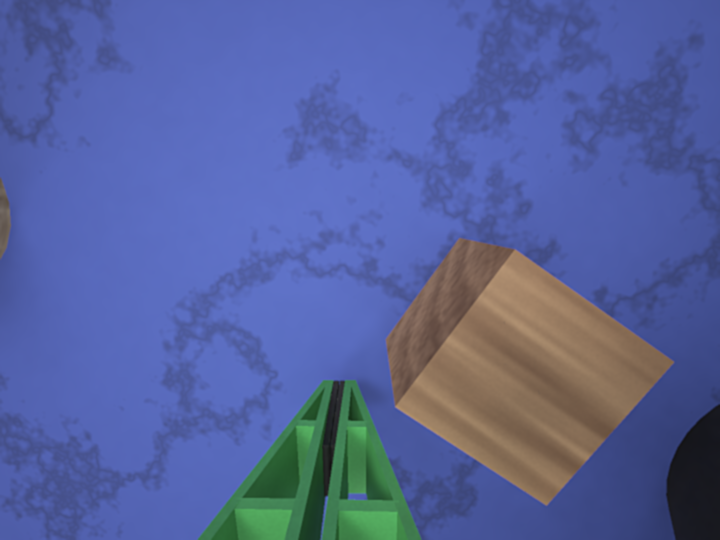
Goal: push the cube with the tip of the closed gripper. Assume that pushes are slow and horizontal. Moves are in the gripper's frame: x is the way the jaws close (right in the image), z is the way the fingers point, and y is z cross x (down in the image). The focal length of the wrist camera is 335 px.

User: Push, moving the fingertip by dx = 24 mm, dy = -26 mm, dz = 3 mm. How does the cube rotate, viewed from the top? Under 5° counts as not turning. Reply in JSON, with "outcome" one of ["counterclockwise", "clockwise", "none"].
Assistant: {"outcome": "clockwise"}

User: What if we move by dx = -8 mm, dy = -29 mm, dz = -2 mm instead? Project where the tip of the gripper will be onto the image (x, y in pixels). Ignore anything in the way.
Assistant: (311, 327)
